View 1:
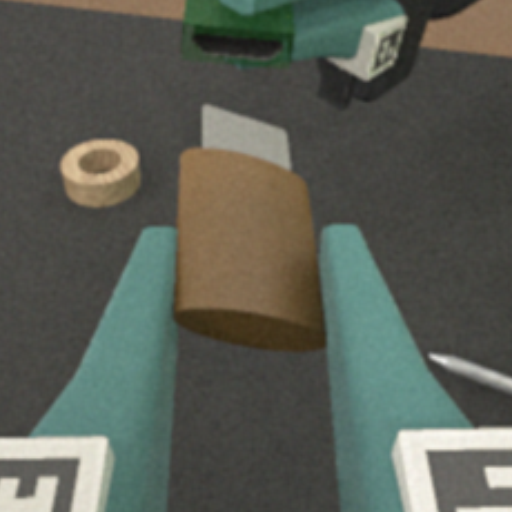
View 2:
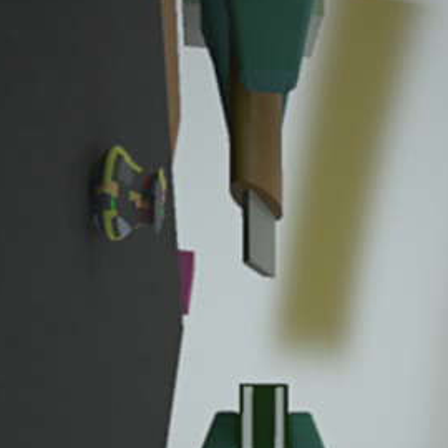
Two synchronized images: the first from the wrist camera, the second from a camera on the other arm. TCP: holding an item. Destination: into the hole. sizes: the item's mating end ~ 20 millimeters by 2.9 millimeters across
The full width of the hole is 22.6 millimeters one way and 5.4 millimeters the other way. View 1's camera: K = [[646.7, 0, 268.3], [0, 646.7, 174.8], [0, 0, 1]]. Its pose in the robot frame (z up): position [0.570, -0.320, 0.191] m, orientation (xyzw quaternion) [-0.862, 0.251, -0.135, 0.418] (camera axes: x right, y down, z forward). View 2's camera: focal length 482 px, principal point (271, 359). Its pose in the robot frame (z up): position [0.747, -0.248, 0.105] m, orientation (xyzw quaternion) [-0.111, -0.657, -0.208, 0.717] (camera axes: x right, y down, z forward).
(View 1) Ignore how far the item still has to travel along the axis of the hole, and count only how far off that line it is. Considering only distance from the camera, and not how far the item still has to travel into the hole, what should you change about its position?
Move it closer to the camera
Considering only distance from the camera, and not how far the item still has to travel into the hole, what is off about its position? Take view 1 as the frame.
It is too far from the camera
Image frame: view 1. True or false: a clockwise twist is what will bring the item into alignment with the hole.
False
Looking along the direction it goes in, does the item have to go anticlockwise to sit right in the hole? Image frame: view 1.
Yes
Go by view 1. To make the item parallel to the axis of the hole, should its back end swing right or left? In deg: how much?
Left, 2 deg
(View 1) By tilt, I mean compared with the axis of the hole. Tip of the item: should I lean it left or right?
Right.
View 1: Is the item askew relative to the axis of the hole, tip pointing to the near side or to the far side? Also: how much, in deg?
Near side, 1 deg
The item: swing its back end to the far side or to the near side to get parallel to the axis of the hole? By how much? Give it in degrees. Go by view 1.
Near side, 1 deg
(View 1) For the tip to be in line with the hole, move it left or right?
Left
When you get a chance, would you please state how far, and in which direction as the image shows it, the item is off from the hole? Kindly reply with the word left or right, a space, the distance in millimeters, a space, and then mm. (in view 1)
right 1 mm
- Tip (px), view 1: (243, 121)
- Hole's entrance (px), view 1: (237, 47)
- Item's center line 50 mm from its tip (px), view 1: (253, 315)
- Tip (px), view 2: (258, 270)
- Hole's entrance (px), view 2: (263, 385)
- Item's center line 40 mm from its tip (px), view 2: (256, 109)
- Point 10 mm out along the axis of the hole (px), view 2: (264, 344)
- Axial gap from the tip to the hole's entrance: 28 mm
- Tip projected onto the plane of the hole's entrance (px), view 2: (257, 385)
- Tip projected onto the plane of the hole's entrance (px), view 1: (243, 52)
